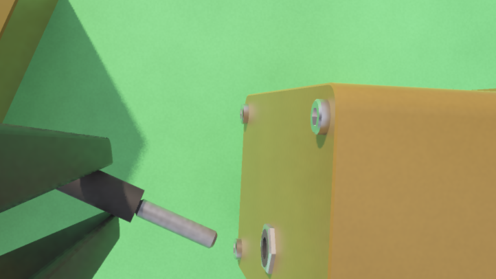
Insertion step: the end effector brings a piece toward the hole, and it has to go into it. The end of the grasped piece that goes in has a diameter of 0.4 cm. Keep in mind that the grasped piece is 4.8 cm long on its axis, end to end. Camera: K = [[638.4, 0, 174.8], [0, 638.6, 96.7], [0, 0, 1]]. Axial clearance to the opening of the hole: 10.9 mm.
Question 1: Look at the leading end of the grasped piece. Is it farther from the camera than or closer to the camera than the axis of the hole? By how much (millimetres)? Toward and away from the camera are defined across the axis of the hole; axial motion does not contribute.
1.1 mm closer
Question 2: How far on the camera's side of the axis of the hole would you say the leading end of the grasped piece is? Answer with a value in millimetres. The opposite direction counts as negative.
1.1
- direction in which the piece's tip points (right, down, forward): [0.91, 0.40, -0.03]
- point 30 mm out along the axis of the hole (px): (124, 242)
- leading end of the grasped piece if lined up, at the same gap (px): (214, 245)
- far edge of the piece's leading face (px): (214, 240)
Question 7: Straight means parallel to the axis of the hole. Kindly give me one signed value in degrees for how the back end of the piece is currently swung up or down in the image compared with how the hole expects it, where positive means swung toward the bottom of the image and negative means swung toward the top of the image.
-21°
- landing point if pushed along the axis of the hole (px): (265, 243)
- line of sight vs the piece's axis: 83 degrees
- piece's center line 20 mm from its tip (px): (129, 202)
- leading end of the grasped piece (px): (214, 240)
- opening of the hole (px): (264, 248)
